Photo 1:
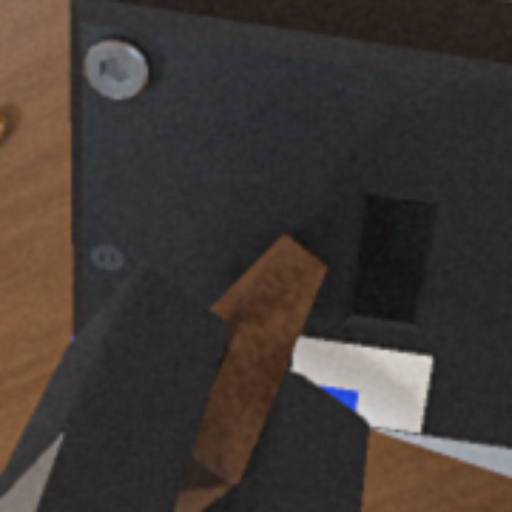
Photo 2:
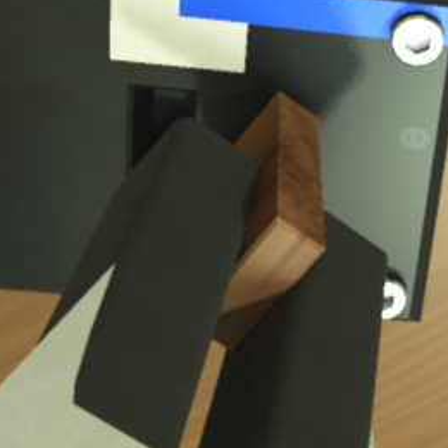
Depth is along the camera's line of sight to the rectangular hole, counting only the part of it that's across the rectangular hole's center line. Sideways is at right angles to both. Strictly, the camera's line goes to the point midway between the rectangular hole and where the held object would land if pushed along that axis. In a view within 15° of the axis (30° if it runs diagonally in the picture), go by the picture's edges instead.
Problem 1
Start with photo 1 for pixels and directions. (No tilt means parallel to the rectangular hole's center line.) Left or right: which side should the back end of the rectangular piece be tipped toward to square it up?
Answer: Right
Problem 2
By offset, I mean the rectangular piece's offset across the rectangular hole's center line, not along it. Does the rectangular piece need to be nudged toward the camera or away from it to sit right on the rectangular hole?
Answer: Toward it
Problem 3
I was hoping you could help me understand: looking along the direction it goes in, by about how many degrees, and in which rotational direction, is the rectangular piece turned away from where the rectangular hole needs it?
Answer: 33.2° clockwise
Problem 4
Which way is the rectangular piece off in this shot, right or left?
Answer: It's off to the left.
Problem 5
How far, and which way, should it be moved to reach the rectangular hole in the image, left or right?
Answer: 11 mm right
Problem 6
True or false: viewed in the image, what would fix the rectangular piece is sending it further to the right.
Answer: True
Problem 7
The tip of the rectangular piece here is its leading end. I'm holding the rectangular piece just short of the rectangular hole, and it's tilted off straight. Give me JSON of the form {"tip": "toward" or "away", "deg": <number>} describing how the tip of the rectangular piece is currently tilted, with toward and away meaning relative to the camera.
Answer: {"tip": "toward", "deg": 4.8}
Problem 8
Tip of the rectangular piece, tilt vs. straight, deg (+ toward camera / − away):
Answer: 4.8°
